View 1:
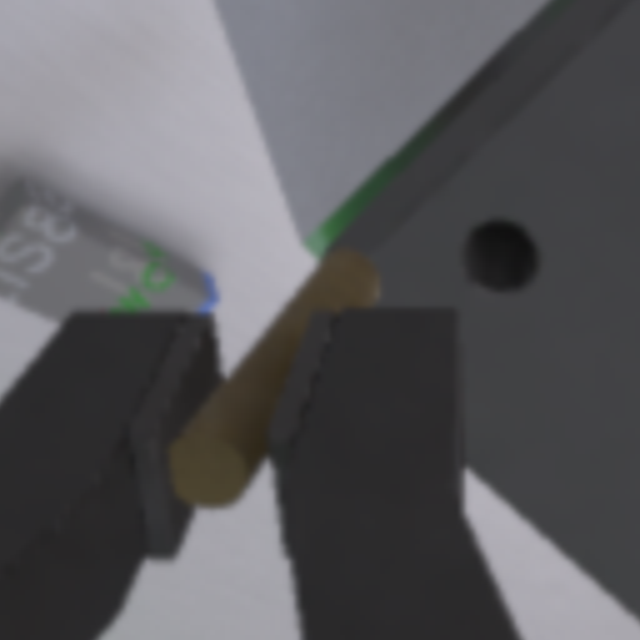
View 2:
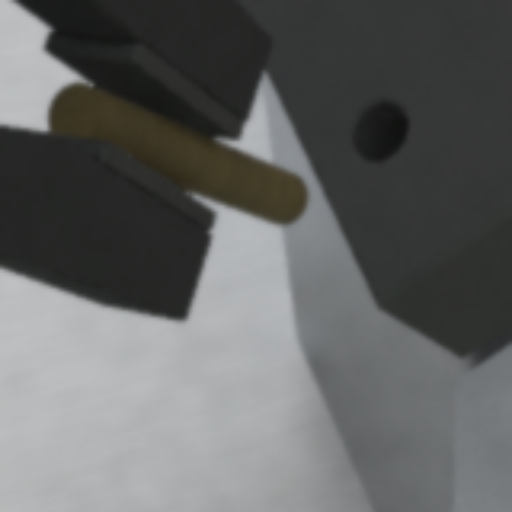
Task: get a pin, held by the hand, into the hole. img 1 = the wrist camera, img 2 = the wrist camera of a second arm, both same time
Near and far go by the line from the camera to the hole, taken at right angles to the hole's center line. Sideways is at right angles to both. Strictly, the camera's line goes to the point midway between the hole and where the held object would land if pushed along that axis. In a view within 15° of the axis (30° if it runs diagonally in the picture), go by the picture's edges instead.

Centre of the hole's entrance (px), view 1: (499, 257)
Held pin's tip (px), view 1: (347, 281)
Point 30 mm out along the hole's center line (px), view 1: (475, 376)
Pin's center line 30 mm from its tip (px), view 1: (239, 428)
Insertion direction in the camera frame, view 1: [-0.04, -0.41, 0.91]
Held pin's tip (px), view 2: (284, 199)
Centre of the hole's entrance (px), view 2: (378, 130)
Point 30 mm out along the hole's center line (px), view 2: (238, 22)
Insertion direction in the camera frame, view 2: [0.37, 0.25, 0.89]
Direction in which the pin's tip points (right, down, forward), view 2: [0.37, 0.11, 0.92]
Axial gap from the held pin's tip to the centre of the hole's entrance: 11.4 mm
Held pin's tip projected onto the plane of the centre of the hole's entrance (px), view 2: (335, 232)
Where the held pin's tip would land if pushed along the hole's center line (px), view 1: (365, 242)

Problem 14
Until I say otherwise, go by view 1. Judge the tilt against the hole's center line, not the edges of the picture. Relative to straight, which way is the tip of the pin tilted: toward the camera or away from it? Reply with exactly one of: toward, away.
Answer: toward

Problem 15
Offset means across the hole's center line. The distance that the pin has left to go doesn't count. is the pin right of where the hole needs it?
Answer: no

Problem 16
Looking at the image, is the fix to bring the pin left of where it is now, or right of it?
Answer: The fix is to bring it right.

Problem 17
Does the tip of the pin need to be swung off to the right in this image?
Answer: No.

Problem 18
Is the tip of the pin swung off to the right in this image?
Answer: Yes.

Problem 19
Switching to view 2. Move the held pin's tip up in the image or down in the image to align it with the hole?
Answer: Up

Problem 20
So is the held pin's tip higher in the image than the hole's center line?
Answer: No
